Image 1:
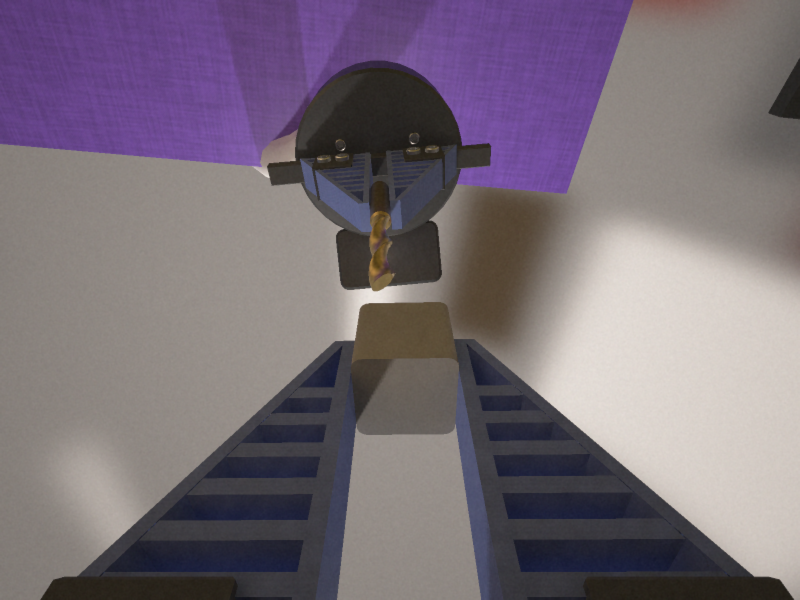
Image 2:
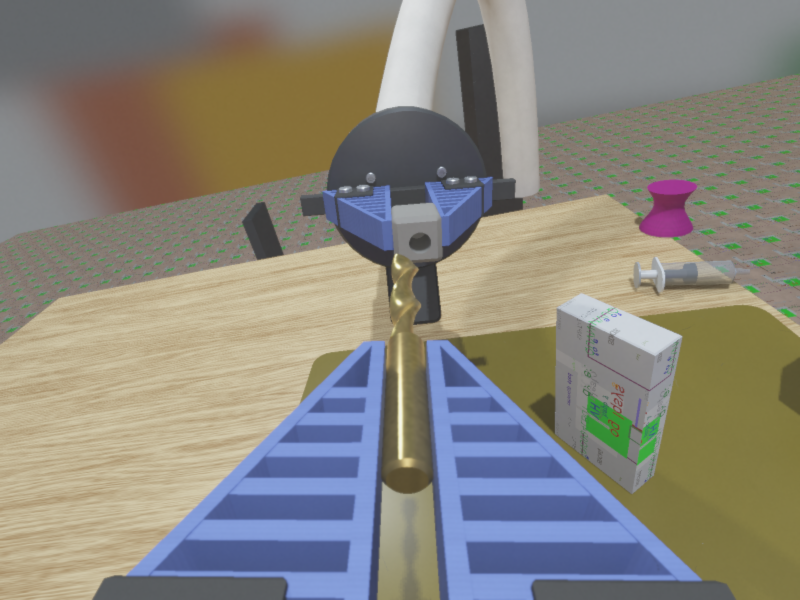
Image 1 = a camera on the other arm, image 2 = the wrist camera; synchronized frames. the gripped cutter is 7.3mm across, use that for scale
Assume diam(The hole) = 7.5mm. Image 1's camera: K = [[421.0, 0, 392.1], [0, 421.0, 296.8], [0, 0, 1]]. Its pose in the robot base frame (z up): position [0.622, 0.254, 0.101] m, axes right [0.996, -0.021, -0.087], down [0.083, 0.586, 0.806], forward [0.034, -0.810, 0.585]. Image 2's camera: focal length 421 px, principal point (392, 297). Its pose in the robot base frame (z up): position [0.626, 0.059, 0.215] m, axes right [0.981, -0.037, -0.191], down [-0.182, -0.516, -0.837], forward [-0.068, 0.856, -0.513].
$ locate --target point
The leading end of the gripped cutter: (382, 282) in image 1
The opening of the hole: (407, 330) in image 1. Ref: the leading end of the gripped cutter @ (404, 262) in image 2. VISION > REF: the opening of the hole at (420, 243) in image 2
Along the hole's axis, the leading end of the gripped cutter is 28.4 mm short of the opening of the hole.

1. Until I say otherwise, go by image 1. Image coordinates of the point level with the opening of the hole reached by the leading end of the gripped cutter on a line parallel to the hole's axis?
(377, 349)
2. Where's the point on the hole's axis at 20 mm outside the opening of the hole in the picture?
(406, 282)
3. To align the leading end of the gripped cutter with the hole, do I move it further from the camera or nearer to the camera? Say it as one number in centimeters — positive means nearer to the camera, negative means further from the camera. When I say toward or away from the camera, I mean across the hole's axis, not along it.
+0.48
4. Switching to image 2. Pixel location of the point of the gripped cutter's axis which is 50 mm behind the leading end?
(406, 389)
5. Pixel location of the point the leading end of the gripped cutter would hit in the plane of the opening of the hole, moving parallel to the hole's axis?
(401, 232)
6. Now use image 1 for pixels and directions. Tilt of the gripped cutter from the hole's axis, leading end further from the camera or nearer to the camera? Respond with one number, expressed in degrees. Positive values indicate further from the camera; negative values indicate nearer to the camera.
+4
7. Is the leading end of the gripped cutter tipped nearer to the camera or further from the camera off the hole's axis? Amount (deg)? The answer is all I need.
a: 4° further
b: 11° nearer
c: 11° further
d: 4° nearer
a
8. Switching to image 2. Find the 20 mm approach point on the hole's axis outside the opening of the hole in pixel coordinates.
(425, 264)
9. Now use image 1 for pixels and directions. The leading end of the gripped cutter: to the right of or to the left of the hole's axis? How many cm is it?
Left, 0.60 cm
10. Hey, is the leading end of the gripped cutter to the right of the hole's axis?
No
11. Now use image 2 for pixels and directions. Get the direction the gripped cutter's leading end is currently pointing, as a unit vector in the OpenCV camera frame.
[0.02, -0.51, 0.86]
